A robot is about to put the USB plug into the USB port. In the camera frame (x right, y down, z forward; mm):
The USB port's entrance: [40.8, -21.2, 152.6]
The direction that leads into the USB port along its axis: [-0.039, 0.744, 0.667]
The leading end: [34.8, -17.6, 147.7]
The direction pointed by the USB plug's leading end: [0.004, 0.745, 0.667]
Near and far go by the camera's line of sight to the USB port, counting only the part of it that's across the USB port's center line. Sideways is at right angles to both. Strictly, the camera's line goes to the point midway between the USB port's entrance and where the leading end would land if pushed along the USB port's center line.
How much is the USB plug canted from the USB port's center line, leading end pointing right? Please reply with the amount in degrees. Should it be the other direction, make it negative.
2
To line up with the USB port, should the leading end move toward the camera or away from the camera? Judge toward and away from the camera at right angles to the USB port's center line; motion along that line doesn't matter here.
Away
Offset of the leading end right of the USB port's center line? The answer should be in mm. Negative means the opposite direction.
-3.8
